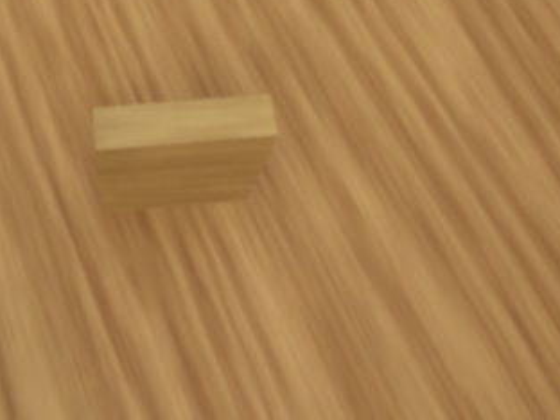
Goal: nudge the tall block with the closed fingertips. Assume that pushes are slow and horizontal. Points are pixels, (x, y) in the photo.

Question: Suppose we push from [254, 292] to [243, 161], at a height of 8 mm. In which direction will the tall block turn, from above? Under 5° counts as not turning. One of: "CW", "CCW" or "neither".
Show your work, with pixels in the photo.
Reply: In the photo, it goes mostly up.
The center of mass is at [177, 159]. Projected to the push's height, it's at [174, 184].
The push's line passes right of the center of mass.
Pushing up, right of the center of mass, turns it counterclockwise.
Answer: CCW
